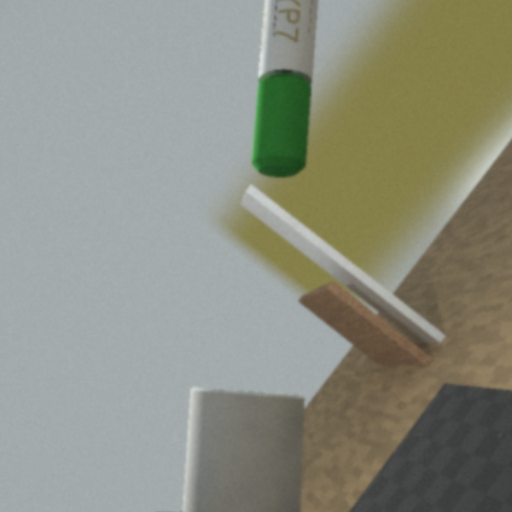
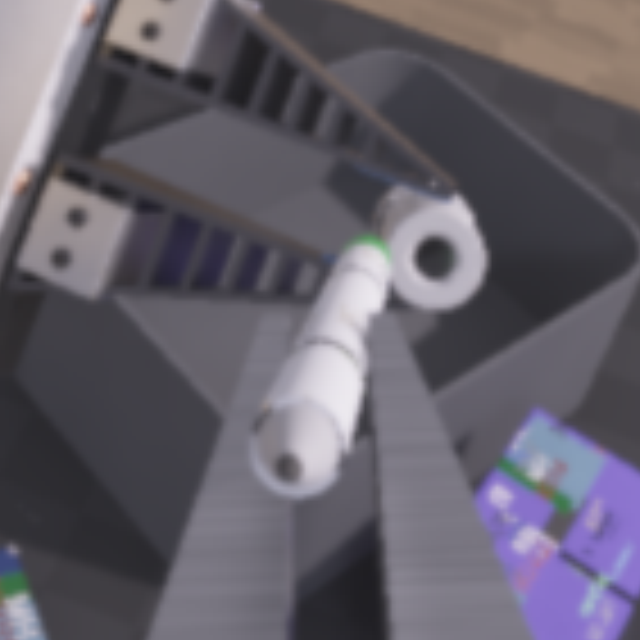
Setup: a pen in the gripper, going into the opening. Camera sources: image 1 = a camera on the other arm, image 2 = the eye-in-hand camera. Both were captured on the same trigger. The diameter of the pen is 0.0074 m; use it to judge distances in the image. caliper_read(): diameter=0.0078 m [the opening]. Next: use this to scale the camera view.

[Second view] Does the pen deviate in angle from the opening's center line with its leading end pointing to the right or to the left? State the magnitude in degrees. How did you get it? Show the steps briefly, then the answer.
Leading end at [366, 260]
50 mm back along its center line: [348, 309]
If it were straight, that would be at [369, 307]
The difference has a component of 21.1 px to the left
At about 8.3 px/mm, that's 21.1 / 8.3 = 2.5 mm
Its back end leans asin(2.5 / 50) = 3° that way, so its leading end points to the right
Answer: 3° right

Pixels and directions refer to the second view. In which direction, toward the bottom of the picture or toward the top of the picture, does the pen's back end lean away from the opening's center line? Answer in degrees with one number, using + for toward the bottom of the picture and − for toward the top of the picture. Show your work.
Leading end at [366, 260]
50 mm back along its center line: [348, 309]
If it were straight, that would be at [369, 307]
The difference has a component of 2.7 px toward the bottom of the picture
At about 8.52 px/mm, that's 2.7 / 8.52 = 0.3 mm
Its back end leans asin(0.3 / 50) = 0° that way
Answer: 0
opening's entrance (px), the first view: [247, 391]
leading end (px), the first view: [277, 171]
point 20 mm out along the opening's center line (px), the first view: [254, 259]
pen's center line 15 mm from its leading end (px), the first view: [286, 67]
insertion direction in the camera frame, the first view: [-0.07, 0.99, -0.15]
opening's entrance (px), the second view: [434, 259]
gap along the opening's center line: 29.9 mm
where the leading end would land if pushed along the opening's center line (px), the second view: [365, 240]
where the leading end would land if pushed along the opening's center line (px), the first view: [267, 393]

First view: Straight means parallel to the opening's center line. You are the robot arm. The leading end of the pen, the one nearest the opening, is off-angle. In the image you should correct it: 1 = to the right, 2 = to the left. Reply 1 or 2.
1

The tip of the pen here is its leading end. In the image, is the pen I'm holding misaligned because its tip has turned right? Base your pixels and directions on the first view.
No

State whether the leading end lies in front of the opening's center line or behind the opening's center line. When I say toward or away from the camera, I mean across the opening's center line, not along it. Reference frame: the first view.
in front
